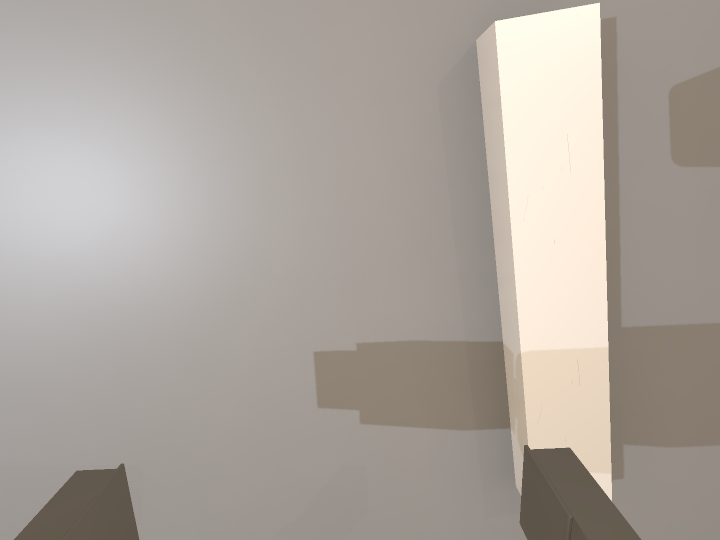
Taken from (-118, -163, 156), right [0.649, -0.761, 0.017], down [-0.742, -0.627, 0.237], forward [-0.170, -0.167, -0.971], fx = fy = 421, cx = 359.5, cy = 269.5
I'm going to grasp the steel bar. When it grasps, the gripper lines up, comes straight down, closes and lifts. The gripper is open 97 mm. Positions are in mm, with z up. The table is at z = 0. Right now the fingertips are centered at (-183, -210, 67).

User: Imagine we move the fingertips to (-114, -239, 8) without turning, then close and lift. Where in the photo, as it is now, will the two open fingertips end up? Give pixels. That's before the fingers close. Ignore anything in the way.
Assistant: (385, 302) and (647, 290)

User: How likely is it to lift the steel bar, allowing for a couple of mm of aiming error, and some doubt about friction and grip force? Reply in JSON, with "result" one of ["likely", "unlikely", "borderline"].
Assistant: {"result": "likely"}

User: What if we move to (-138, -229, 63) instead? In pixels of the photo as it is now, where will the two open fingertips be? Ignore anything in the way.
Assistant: (307, 413) and (696, 396)
